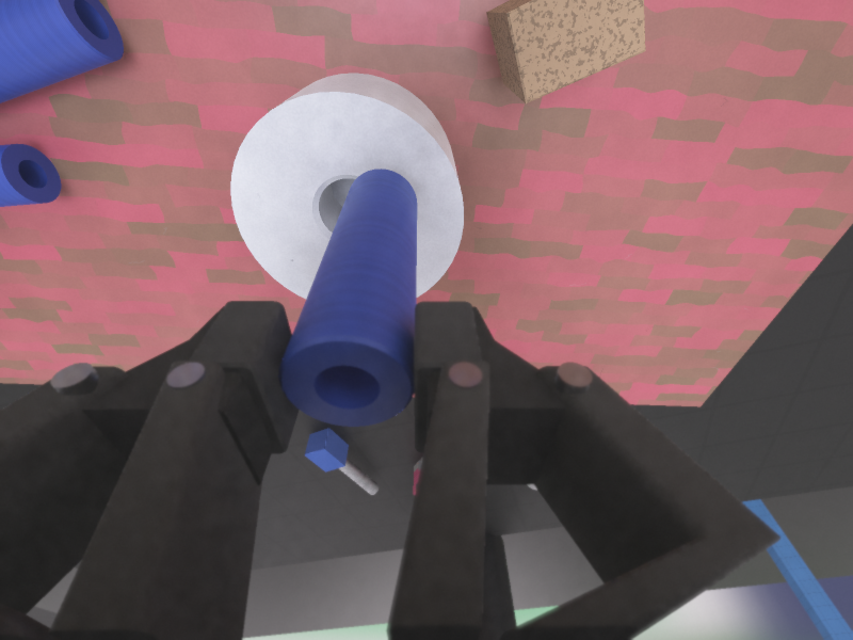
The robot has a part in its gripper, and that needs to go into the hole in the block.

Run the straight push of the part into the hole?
Not yet. Shift the part 9.6 mm to the left and 10.9 mm away from the viewer. Then push it straight in.
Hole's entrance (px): (351, 213)
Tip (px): (382, 204)
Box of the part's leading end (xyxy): [347, 169, 417, 235]
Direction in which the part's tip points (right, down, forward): [-0.01, -0.63, 0.78]
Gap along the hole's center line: 8.7 mm
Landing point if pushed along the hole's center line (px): (384, 194)
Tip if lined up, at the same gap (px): (347, 224)
